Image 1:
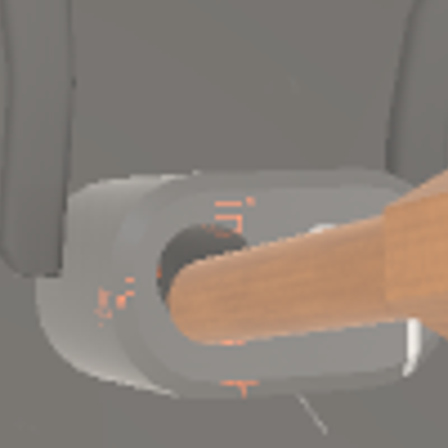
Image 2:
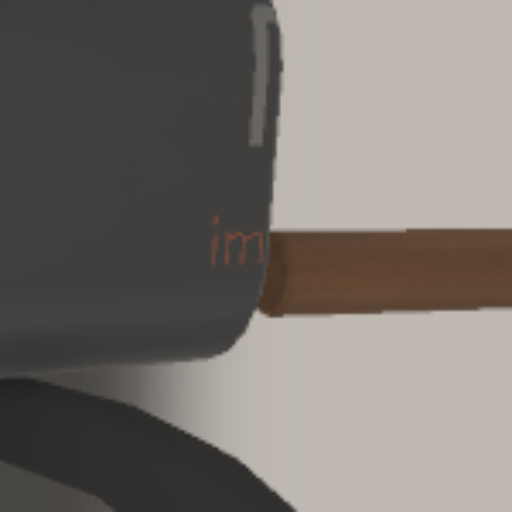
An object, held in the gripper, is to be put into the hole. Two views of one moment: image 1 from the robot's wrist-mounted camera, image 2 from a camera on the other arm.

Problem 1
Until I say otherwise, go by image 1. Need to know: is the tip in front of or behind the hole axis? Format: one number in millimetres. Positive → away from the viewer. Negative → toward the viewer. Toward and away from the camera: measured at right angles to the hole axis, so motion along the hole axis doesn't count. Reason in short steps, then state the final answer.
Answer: Image 1: tip at x=208, y=302, hole at x=207, y=275
Image 2: tip at x=265, y=273, hole at x=208, y=252
Let g be the gap along the axis, d the offset away from image 1's camera, and s the offset downward in image 1
s ≈ 2.2 mm
In image 1 it looks 0.2 mm out along the axis: 0.31 g + 0.95 d - 0.02 s = 0.2
In image 2 it looks 4.5 mm out along the axis: 0.8 g + 0.05 d - 0.6 s = 4.5
Solving: g = 7.4 mm, d = -2.2 mm
Answer: -2.2
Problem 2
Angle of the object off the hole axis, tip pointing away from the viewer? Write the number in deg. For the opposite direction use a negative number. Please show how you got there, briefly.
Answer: If it were straight, the object would be seen about 18° from end-on
It's seen about 17° from end-on
Its back end leans 18 - 17 = 1° toward the viewer, so its tip points away from the viewer
Answer: 1
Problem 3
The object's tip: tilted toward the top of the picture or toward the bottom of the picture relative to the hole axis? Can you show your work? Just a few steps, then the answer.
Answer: Tip at x=208, y=302
30 mm back along its center line: x=333, y=278
If it were straight, that would be at x=340, y=315
The difference has a component of 35.7 px toward the top of the picture
At about 14.06 px/mm, that's 35.7 / 14.06 = 2.5 mm
Its back end leans asin(2.5 / 30) = 5° that way, so its tip points toward the bottom of the picture
Answer: down
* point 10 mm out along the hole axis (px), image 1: x=245, y=278
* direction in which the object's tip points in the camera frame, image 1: [-0.42, 0.06, 0.91]
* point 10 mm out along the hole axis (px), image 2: x=306, y=247
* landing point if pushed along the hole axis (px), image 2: x=192, y=278
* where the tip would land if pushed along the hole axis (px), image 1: x=181, y=299
